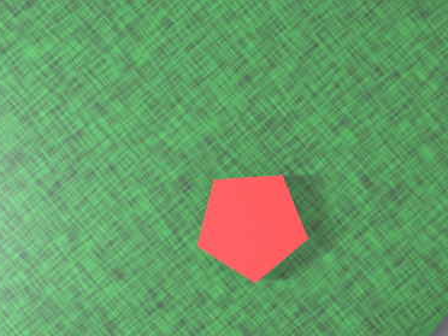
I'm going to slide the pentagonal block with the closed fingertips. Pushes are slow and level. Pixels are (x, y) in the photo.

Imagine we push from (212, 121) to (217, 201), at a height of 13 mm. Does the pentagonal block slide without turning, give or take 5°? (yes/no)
no

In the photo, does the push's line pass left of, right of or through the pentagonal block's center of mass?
Left of it

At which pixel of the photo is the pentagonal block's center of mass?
(250, 224)

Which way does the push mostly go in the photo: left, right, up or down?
down
